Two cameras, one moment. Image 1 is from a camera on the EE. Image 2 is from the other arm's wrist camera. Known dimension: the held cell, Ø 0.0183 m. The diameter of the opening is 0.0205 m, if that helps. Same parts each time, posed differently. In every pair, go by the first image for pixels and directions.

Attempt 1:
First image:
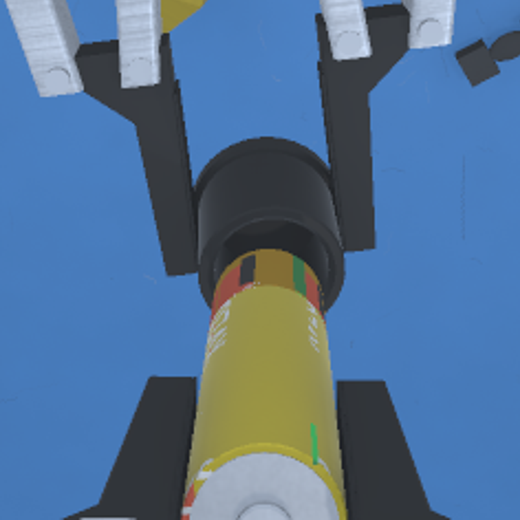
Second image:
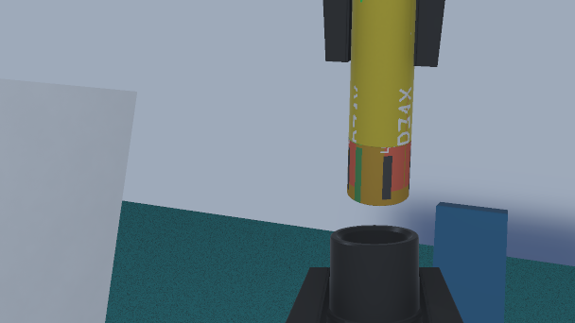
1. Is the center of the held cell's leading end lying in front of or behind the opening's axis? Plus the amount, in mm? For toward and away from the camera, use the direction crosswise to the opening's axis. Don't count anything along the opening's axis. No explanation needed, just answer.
In front, 2.8 mm

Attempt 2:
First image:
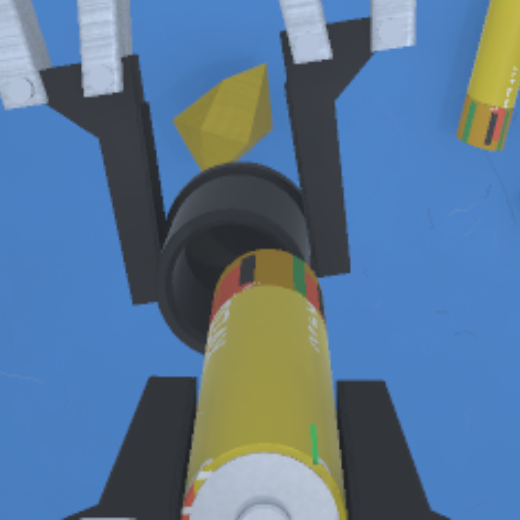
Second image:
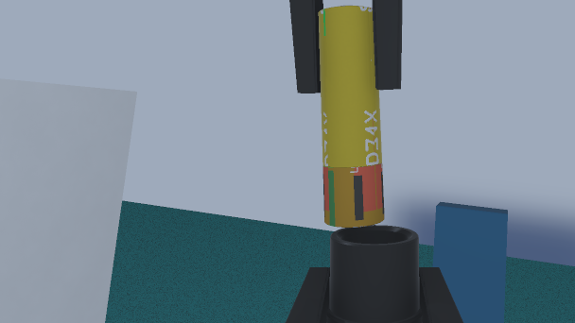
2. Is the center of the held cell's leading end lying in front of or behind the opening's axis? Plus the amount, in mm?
Behind, 0.5 mm

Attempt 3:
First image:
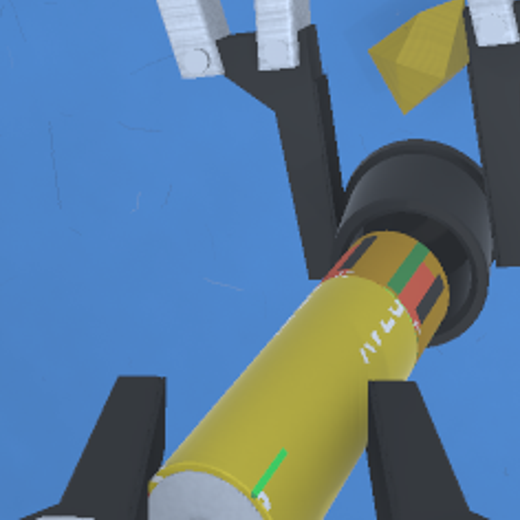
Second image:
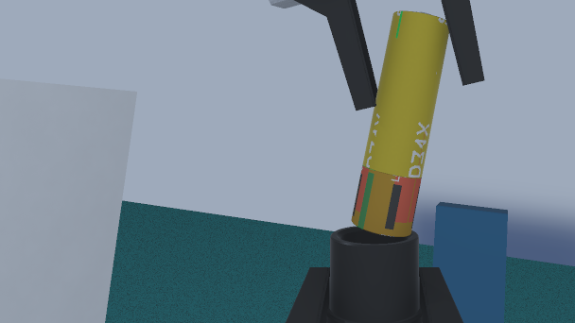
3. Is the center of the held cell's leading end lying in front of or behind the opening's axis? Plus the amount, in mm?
Behind, 1.3 mm

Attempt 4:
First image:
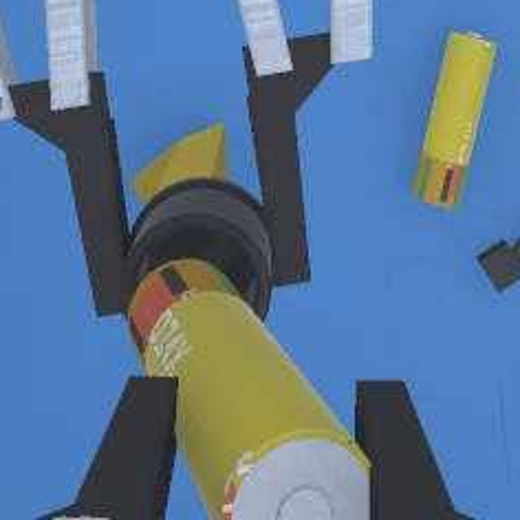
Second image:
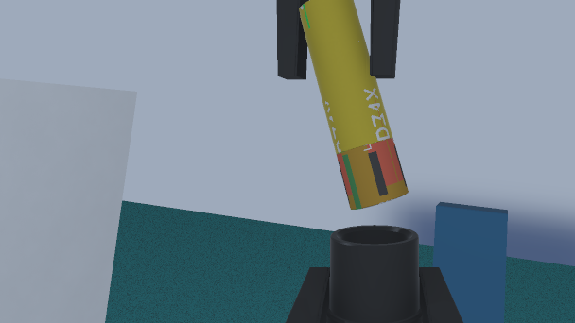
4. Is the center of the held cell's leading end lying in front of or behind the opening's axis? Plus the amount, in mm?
Behind, 1.3 mm

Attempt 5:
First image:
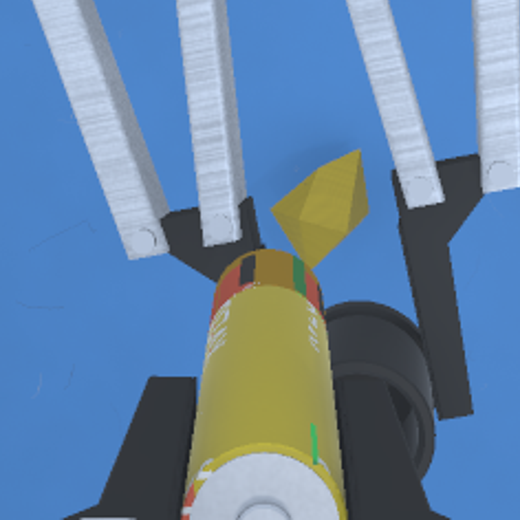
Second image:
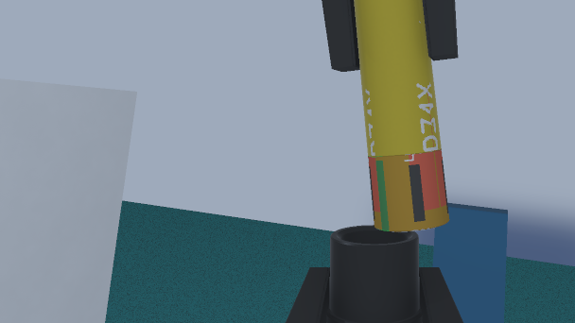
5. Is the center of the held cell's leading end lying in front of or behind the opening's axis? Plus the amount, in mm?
In front, 23.7 mm
